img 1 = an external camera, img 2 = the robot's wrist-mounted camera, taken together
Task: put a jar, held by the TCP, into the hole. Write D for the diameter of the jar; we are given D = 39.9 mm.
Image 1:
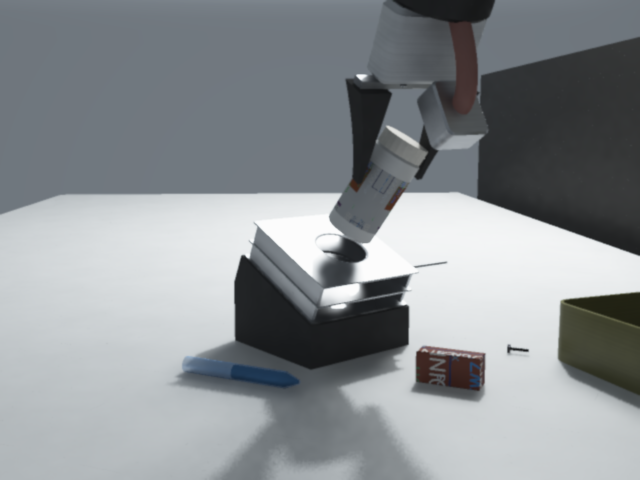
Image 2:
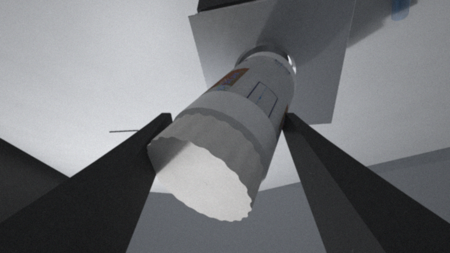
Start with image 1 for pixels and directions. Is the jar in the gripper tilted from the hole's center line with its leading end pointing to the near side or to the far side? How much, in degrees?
near side, 11°

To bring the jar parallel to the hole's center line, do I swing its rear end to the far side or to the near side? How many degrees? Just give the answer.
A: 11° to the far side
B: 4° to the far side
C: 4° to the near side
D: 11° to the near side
D

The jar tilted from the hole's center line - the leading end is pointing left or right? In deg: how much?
left, 14°

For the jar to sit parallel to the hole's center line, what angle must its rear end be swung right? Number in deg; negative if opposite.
-14

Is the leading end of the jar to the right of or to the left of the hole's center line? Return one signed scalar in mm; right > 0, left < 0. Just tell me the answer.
+0.7
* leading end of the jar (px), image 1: (348, 231)
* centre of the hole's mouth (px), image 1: (341, 247)
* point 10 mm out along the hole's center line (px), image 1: (345, 236)
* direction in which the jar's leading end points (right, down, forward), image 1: [-0.51, 0.82, 0.27]
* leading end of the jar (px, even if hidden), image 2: (265, 82)
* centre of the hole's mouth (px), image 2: (263, 75)
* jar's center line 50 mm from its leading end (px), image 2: (237, 122)
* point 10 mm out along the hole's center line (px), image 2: (264, 80)
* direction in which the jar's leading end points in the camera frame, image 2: [0.41, -0.56, 0.72]
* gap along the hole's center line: 16.2 mm
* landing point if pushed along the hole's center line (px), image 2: (264, 73)
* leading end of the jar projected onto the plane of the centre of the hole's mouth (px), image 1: (342, 248)
